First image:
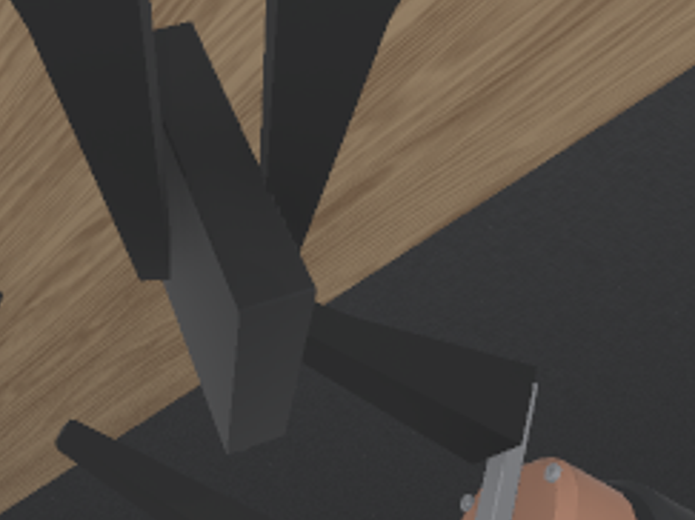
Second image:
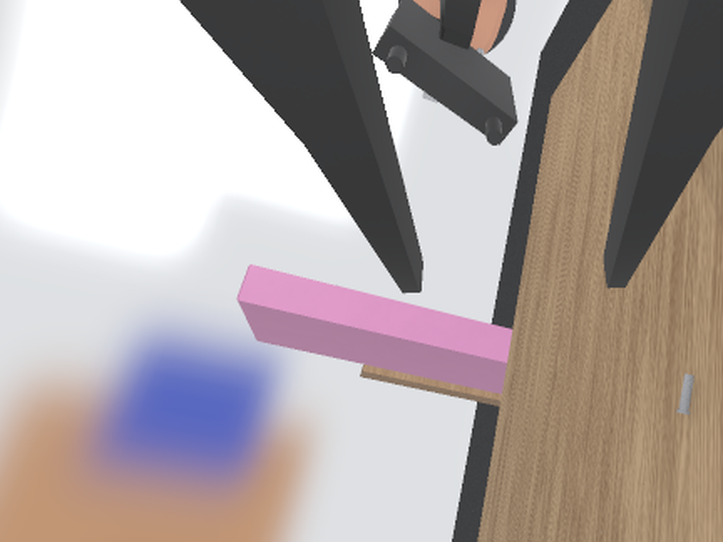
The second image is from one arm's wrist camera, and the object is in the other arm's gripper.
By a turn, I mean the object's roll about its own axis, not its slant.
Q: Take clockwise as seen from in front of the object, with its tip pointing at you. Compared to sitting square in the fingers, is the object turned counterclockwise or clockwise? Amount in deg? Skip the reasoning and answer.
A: 18° clockwise
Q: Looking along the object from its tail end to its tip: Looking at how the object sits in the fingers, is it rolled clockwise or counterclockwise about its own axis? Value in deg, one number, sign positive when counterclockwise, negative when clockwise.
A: 18
